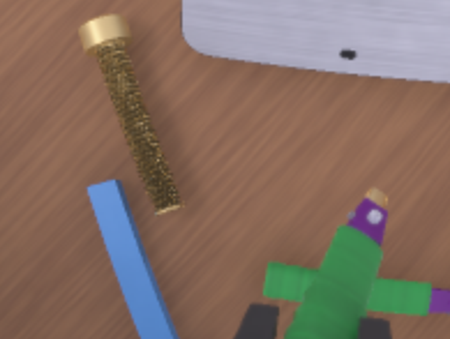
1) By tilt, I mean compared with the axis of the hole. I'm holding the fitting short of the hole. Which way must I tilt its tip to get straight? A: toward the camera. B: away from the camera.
A

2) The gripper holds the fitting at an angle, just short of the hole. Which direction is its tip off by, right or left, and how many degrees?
Right, 10 degrees

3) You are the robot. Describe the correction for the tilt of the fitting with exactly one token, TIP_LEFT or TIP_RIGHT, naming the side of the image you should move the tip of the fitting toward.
TIP_LEFT

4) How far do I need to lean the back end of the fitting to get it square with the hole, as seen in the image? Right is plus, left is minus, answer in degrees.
10°

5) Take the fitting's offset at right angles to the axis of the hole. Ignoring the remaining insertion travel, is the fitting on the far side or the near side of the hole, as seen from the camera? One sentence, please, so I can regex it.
It is on the far side.

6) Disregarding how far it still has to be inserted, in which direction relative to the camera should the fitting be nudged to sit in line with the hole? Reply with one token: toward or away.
toward

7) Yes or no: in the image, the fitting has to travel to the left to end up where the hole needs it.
Yes

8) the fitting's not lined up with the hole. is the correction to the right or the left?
to the left

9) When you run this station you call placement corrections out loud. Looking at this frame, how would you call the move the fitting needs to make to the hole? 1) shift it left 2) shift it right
1
